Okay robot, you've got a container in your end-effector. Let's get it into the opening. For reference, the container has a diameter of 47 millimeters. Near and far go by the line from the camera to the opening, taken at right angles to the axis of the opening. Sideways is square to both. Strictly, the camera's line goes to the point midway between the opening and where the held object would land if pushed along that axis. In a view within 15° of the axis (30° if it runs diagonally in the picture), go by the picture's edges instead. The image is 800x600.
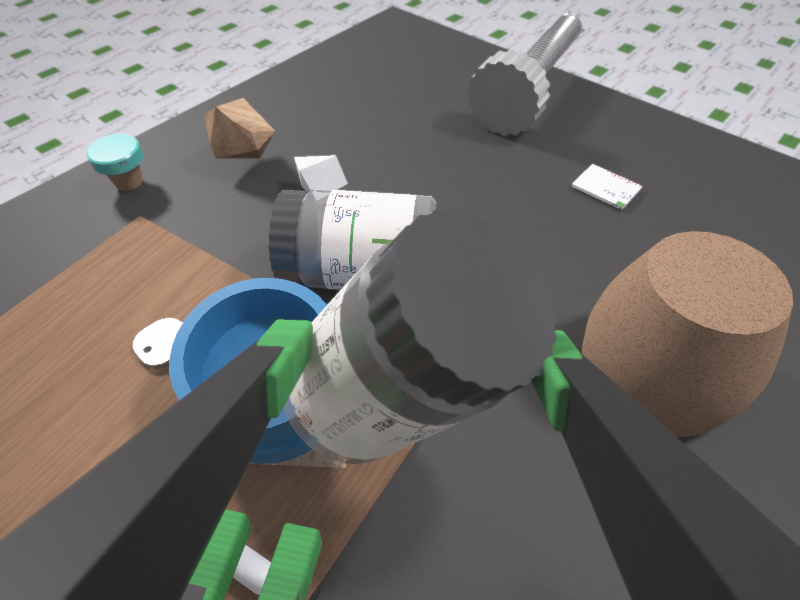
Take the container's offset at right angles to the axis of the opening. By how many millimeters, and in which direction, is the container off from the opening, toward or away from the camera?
38 mm toward the camera

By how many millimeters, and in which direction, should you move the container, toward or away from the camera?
38 mm away from the camera

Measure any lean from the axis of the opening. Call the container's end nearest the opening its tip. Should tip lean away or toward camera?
toward

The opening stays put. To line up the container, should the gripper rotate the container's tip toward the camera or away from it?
Rotate the tip 15° toward the camera.

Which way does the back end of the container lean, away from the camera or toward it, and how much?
Toward the camera, 15 degrees.

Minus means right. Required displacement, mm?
24 mm

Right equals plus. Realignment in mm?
-24 mm

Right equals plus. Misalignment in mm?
24 mm

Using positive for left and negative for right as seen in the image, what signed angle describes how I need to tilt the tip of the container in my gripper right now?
-25°

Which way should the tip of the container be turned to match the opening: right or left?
Right

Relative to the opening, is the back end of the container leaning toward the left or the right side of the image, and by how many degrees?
Toward the right side, 25 degrees
